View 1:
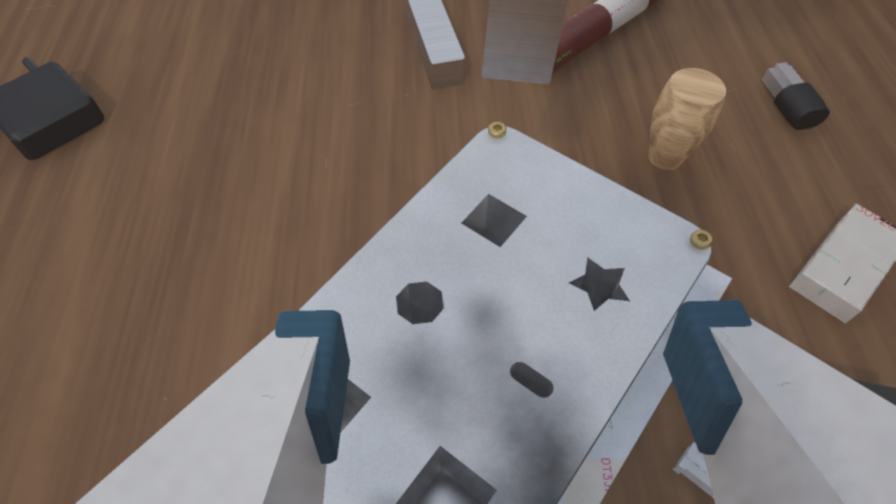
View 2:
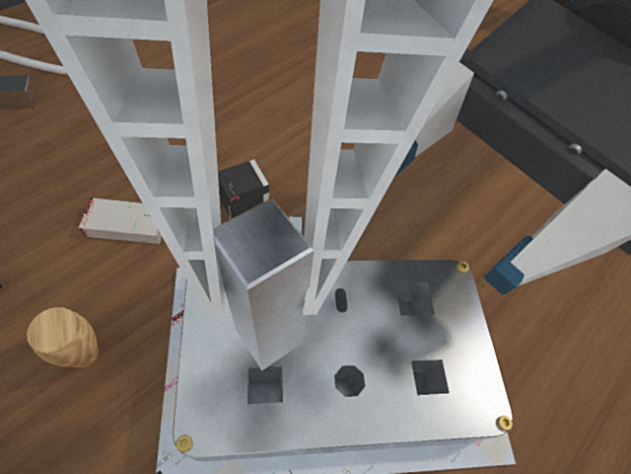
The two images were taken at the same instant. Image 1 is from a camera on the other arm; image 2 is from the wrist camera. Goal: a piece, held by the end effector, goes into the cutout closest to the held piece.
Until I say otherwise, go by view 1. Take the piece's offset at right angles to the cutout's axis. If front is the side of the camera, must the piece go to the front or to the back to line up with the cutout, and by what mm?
To the back, 1 mm.
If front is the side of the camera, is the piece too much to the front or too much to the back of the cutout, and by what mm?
Too much to the front, 1 mm.
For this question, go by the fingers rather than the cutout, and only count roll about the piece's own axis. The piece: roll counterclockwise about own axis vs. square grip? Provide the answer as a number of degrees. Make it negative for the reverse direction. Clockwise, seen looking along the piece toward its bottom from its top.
+32
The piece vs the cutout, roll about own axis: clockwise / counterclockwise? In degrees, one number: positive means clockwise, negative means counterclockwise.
-32
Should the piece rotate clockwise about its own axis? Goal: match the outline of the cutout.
yes
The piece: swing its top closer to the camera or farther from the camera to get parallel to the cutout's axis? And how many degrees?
2° closer
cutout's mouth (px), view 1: (494, 219)
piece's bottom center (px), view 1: (516, 61)
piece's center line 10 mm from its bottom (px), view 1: (522, 23)
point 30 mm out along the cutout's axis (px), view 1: (501, 158)
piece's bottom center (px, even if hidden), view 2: (269, 337)
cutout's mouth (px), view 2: (265, 384)
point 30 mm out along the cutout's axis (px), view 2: (265, 368)
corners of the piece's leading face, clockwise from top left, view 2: (239, 331), (276, 308), (300, 342), (262, 368)
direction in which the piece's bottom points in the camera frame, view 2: [-0.06, 0.51, 0.86]
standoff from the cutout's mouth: 66 mm
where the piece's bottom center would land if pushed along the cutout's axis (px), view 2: (267, 381)
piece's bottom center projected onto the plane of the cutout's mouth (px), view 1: (496, 223)
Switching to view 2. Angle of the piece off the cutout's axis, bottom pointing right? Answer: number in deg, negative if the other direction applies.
+3
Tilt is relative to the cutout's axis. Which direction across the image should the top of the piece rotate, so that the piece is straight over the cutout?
Right
